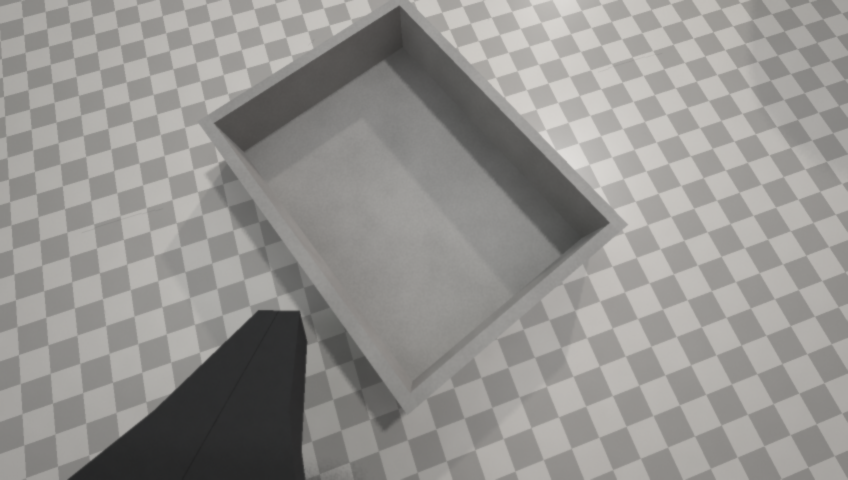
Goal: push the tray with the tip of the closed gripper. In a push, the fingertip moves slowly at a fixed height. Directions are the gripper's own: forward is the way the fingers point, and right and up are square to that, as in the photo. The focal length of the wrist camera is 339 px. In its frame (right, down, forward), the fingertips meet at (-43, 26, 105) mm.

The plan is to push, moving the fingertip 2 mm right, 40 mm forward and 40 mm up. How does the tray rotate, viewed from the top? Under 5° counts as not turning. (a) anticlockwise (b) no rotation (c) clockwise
c
